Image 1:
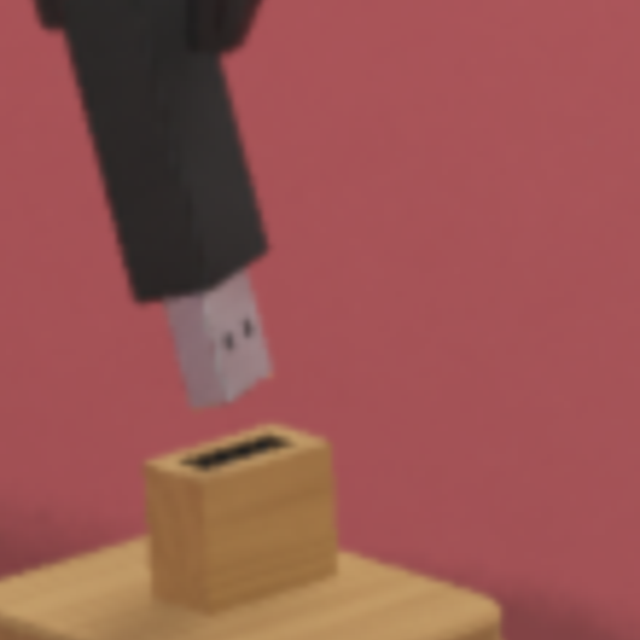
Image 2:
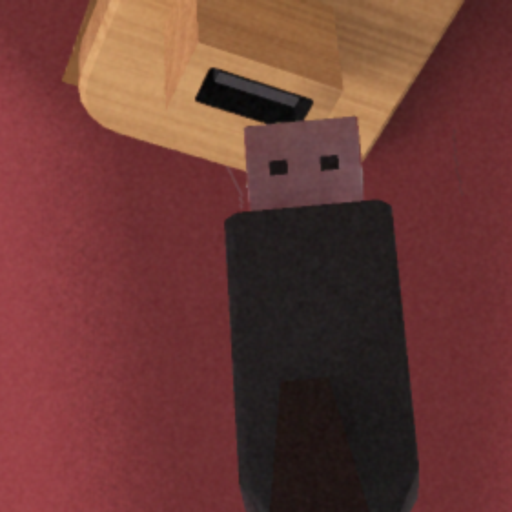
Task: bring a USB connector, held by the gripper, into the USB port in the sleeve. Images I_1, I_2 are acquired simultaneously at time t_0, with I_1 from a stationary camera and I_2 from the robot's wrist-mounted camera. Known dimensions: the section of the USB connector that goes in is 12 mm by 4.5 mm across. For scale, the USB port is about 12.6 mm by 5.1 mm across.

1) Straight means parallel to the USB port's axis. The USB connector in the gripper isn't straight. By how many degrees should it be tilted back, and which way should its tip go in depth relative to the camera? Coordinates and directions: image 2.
12°, tip away from the camera
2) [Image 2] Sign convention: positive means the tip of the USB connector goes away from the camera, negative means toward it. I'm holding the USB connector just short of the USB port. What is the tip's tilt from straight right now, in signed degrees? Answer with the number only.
-12
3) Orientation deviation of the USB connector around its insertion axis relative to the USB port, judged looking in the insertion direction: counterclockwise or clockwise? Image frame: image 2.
counterclockwise
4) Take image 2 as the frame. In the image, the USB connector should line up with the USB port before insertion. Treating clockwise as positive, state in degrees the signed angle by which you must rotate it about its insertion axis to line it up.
+29°
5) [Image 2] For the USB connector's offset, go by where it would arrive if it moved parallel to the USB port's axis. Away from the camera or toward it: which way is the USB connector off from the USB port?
toward
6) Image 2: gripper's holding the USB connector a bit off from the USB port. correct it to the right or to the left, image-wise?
to the left
